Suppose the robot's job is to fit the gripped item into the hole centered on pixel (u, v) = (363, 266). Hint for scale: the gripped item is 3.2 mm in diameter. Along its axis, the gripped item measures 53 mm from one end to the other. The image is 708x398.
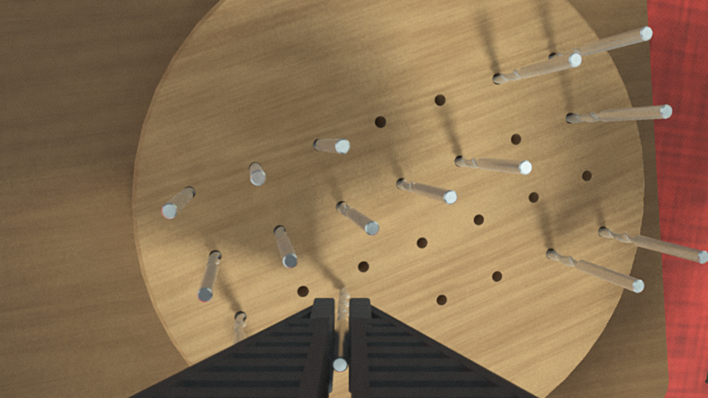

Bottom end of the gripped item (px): [344, 292]
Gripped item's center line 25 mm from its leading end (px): [342, 319]
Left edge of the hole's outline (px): [357, 267]
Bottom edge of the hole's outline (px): [363, 272]
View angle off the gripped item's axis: 15.4 deg
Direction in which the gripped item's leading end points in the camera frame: [0.00, -0.10, 0.99]
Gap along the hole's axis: 0.3 mm
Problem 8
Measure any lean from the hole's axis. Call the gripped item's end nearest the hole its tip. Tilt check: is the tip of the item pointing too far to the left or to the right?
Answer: right
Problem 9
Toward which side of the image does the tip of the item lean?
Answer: Right
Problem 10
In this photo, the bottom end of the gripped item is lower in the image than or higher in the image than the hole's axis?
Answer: Lower
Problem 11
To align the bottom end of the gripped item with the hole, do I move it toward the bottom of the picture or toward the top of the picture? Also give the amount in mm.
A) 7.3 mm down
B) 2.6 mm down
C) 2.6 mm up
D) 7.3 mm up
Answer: D
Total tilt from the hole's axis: 10.9 deg
